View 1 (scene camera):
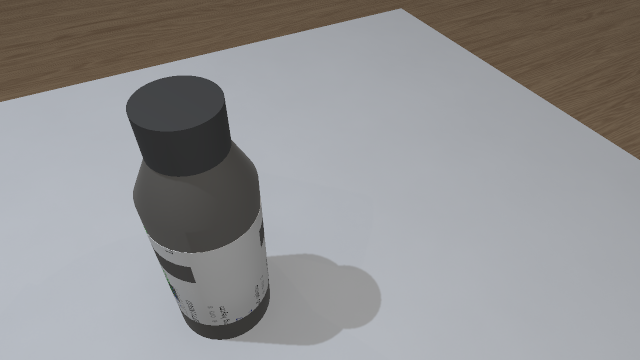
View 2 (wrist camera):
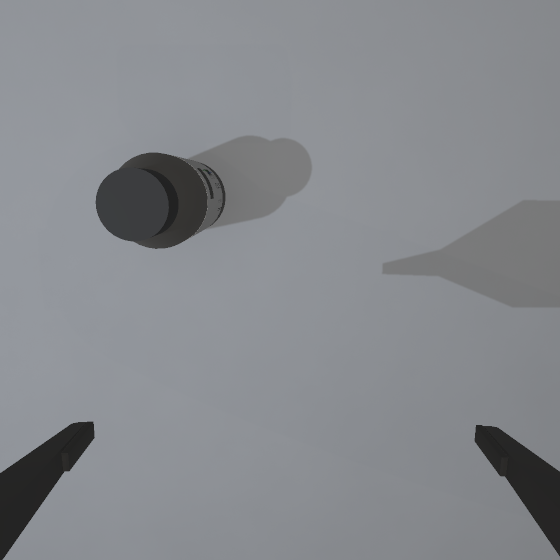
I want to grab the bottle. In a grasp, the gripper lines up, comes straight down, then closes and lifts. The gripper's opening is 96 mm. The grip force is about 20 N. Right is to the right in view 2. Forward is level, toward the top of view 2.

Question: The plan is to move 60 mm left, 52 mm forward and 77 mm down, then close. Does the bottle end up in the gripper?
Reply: Yes.

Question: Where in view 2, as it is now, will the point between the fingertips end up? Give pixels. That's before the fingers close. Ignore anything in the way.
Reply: [131, 207]

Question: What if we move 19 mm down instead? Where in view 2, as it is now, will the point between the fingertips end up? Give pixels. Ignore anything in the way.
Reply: [284, 398]

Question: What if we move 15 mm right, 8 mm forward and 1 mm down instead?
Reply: [342, 400]
